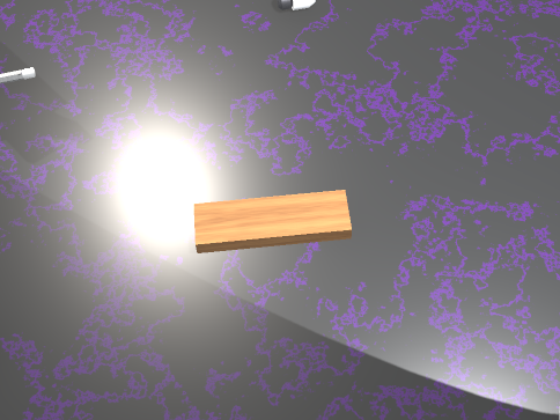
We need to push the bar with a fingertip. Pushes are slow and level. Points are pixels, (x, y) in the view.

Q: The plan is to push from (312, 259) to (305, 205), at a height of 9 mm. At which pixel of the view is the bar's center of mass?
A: (272, 221)

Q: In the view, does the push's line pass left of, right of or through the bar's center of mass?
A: Right of it

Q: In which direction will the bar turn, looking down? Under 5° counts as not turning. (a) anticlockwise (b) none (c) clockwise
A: a
